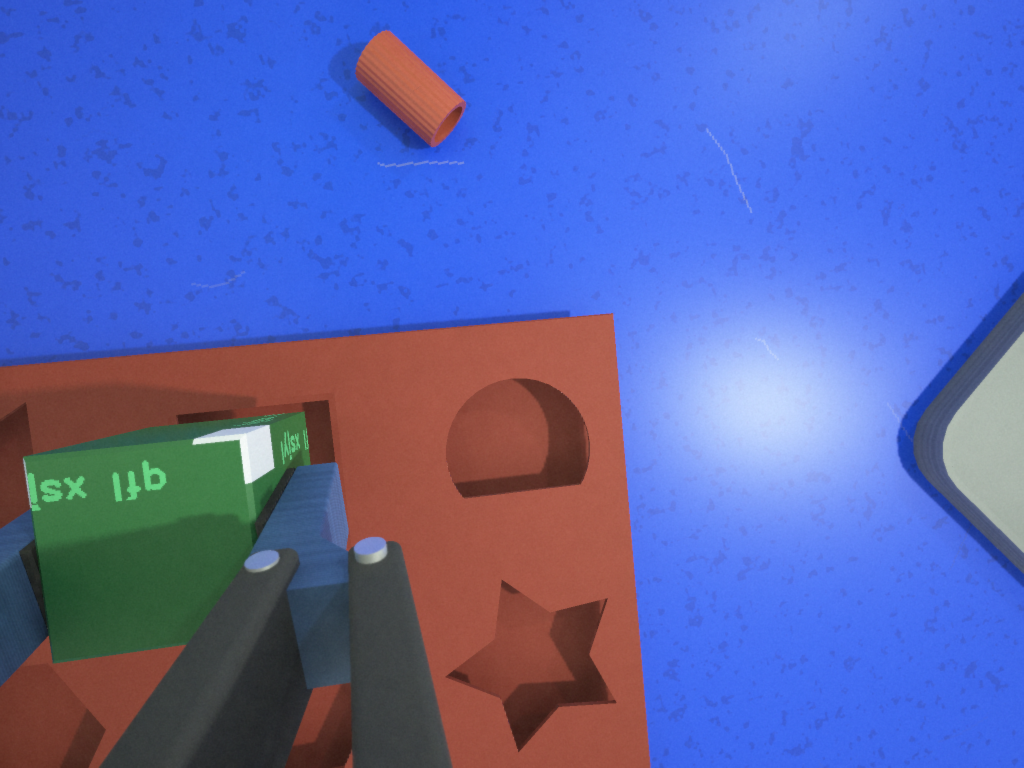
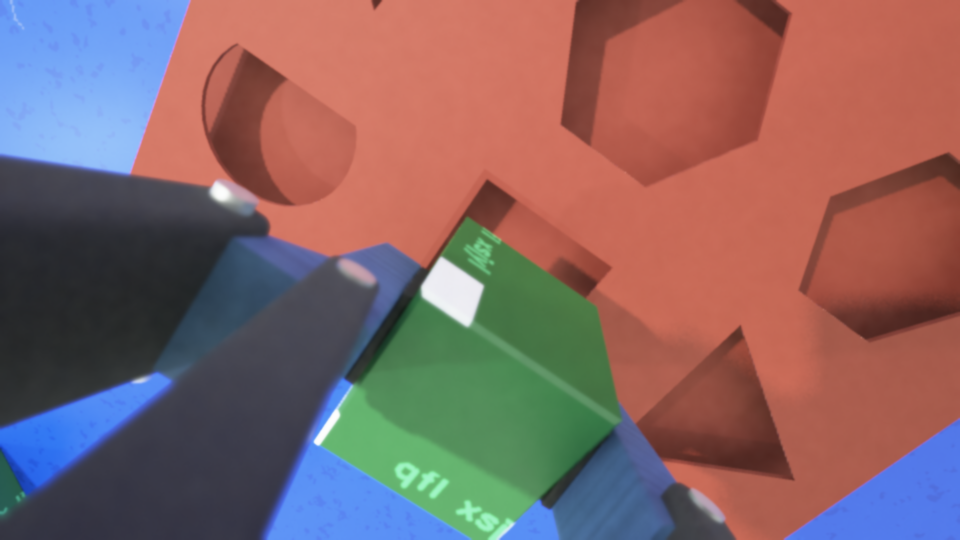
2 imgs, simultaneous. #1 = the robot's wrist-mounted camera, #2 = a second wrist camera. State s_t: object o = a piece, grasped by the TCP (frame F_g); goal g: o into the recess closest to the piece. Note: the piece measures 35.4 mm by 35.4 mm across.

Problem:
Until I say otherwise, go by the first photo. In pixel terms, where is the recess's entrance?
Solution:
x=261, y=480
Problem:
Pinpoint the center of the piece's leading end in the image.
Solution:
x=238, y=491
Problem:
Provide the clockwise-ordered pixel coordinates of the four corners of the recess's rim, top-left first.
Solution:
x=174, y=415, x=327, y=400, x=343, y=542, x=193, y=561
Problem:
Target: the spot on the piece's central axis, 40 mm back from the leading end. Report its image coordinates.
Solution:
x=152, y=546
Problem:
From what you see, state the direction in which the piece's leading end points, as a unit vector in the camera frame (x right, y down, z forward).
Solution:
[-0.12, -0.05, 0.99]
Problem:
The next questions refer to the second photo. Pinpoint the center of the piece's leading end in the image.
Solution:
x=488, y=317
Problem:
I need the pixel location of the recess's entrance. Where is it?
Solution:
x=505, y=282
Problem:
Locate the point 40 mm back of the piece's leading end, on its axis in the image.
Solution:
x=459, y=429
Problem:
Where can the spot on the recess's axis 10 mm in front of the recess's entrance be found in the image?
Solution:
x=502, y=297
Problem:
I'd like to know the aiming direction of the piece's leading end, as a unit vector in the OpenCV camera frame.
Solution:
[0.13, -0.35, 0.93]
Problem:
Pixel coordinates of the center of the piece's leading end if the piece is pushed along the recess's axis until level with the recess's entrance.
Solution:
x=497, y=283
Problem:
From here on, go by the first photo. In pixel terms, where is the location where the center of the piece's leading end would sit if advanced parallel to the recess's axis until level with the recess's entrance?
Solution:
x=266, y=473
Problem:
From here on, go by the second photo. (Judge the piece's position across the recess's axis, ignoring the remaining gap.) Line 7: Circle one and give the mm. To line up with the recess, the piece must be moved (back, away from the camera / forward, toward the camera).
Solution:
Forward, toward the camera, 1 mm
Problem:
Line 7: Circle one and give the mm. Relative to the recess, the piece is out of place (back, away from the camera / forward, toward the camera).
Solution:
Back, away from the camera, 1 mm
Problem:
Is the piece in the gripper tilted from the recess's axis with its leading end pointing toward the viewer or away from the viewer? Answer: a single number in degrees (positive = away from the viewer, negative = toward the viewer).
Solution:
0
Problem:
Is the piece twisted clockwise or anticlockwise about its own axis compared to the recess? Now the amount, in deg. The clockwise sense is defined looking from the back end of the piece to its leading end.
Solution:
0 degrees
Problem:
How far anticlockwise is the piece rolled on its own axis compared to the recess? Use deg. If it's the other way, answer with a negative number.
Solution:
0
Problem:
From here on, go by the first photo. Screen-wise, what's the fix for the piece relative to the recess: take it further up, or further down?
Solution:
Take it further down on the screen.
